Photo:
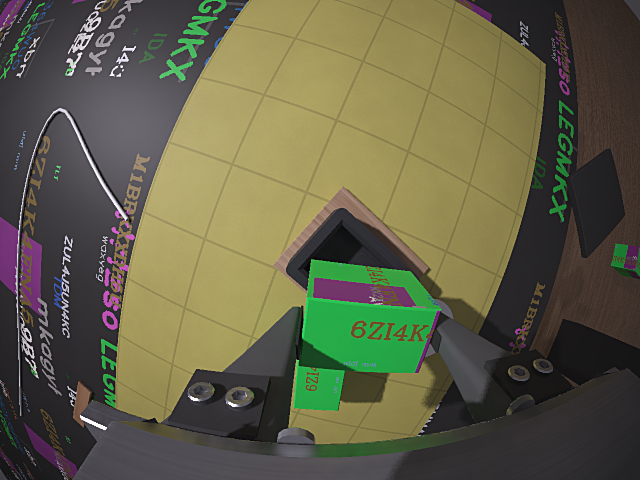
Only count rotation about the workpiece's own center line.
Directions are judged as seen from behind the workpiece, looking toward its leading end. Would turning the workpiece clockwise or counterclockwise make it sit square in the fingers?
counterclockwise
